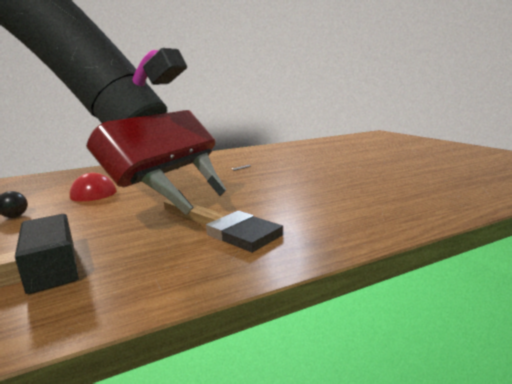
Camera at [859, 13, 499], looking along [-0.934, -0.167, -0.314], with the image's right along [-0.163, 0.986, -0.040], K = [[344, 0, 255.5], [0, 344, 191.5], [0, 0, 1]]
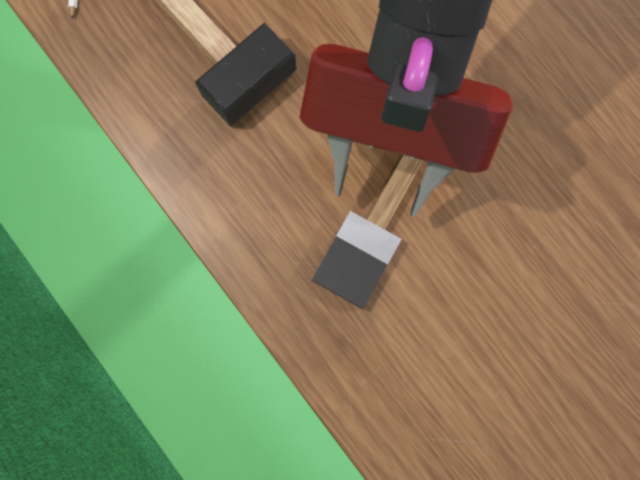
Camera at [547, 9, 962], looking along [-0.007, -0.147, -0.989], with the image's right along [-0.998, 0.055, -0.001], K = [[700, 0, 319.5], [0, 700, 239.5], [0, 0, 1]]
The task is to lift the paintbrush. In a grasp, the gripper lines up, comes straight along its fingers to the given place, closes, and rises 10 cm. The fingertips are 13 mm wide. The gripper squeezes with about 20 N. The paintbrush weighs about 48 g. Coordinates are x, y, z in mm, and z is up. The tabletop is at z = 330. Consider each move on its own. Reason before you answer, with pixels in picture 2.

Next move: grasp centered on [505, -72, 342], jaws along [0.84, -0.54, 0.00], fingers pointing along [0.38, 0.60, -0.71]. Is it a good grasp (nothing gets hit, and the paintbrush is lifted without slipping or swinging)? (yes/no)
Open fingertips: [331, 233] and [393, 267]
Their height above the table: 12 mm
Way in: clear.
The fingers overlap it by 8 mm from their tips.
Width at the pads: 51 mm
Once gripped, the pads press on it head-on.
Weight: about 48 g
Center of mass: [375, 225]
The pads can hold that.
Answer: yes

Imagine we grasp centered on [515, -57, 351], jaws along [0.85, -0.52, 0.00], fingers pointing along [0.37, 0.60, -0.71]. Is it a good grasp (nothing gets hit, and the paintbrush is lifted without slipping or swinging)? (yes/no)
Open fingertips: [321, 249] and [385, 283]
Their height above the table: 21 mm
Way in: clear.
Between the pads: nothing. They close 7 mm short of it.
Answer: no
